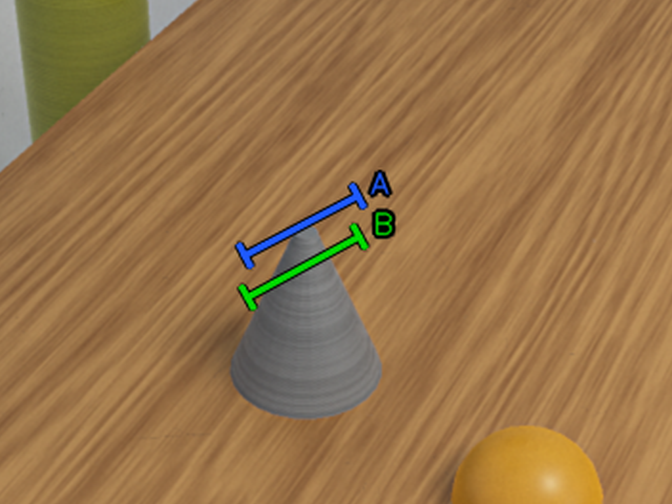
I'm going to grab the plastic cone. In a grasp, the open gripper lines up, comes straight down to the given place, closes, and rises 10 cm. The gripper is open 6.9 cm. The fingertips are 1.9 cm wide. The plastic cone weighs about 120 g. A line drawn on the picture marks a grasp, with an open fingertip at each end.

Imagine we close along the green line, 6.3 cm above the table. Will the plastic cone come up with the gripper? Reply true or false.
true
